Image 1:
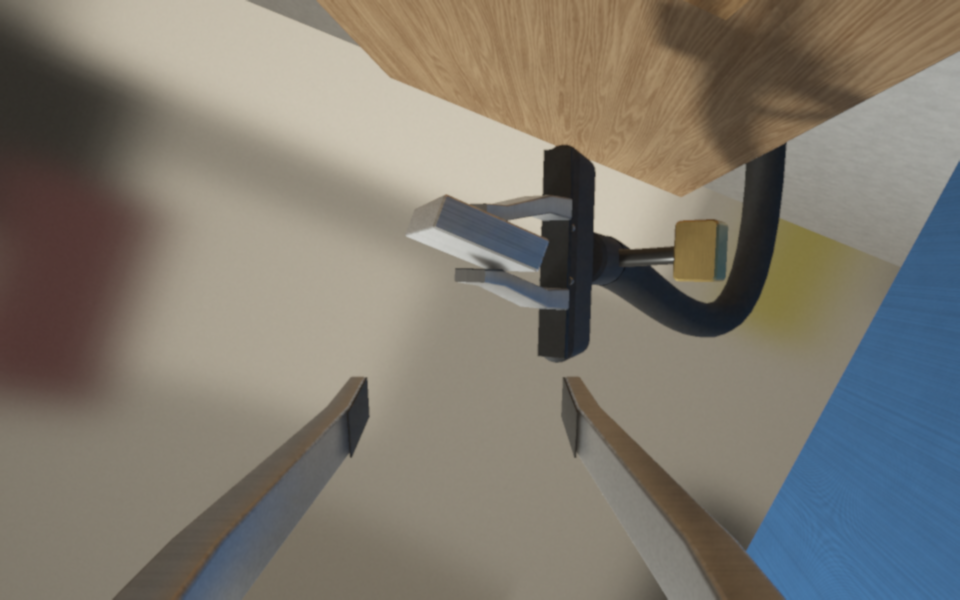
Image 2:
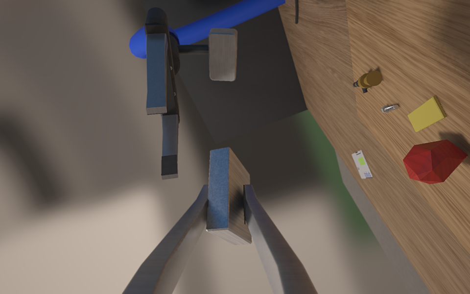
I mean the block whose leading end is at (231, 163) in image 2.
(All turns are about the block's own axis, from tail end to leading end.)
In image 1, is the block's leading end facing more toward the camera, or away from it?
Toward

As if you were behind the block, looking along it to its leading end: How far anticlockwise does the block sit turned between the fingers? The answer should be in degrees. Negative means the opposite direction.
19.4

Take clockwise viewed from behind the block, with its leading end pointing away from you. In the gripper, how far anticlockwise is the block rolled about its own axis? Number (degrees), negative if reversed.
19.4

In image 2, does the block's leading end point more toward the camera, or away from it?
Away

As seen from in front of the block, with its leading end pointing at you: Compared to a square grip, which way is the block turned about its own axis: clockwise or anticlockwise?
Clockwise
